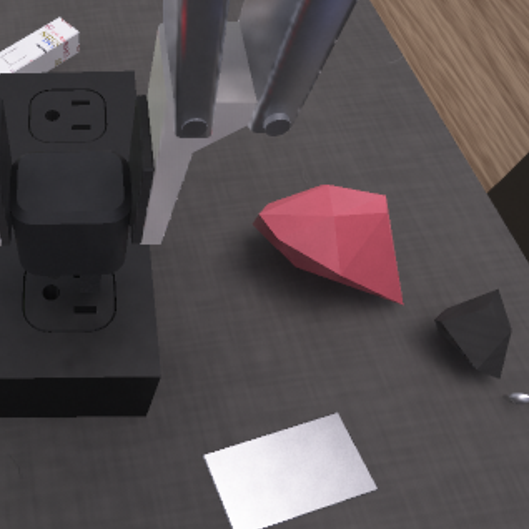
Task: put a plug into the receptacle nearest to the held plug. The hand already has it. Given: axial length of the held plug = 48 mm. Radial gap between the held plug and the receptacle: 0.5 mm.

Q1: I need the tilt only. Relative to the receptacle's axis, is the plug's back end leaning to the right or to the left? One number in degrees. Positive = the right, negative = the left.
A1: -0.4
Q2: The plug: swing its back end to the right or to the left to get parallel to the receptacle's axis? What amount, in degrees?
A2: right, 0.4°
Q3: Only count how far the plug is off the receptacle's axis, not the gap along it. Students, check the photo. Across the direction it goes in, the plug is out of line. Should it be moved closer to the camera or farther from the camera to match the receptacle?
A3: Closer
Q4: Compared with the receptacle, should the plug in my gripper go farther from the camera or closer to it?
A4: It should go closer to the camera.
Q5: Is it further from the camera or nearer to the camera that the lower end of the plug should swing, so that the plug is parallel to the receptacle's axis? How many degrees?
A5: nearer, 0.1°
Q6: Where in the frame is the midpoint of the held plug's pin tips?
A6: (73, 272)
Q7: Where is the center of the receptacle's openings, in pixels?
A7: (69, 292)
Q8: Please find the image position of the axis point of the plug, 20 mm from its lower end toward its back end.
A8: (72, 240)
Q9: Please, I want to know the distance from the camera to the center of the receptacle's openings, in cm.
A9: 19.4 cm
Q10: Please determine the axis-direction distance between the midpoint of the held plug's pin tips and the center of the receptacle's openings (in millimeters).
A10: 8 mm
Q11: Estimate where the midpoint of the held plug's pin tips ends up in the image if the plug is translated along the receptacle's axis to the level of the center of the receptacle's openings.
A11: (73, 284)
